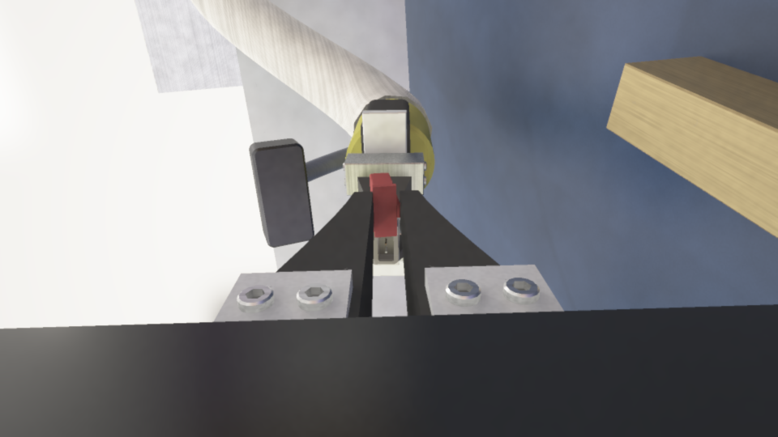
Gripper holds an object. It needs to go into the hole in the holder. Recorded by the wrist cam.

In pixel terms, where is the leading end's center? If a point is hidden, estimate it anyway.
[380, 194]

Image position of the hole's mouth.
[385, 245]

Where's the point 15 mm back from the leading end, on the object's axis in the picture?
[384, 210]

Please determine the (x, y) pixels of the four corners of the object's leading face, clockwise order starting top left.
[369, 173], [389, 172], [390, 214], [371, 215]

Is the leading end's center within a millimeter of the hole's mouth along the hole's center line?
no

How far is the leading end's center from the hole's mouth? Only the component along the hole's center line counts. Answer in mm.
32 mm

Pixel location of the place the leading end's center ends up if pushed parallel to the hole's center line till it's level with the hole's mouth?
[383, 164]

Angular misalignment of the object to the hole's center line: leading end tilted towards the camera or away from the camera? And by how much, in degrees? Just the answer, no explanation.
away, 3°

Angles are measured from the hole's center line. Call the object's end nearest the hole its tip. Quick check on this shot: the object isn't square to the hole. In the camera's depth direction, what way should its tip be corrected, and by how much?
Toward the camera, 3°

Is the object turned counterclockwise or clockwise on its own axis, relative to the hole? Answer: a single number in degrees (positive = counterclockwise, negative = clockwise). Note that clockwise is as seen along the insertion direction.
0

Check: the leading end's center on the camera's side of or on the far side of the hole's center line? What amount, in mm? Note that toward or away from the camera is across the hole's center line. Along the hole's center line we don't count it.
camera's side, 38 mm

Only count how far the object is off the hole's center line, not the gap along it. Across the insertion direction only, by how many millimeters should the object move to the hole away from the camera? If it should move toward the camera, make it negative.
+38 mm

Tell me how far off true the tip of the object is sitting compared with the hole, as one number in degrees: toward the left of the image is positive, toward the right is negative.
8°
